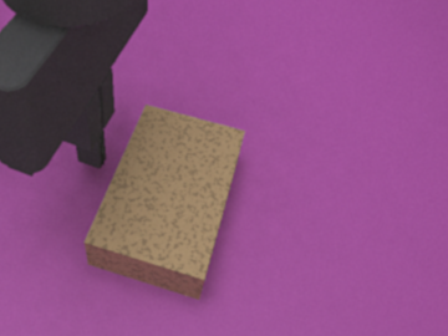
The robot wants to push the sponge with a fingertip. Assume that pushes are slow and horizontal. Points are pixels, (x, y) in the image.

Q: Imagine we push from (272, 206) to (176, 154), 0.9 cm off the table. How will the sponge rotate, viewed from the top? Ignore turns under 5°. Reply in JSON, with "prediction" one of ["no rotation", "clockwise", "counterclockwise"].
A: {"prediction": "counterclockwise"}
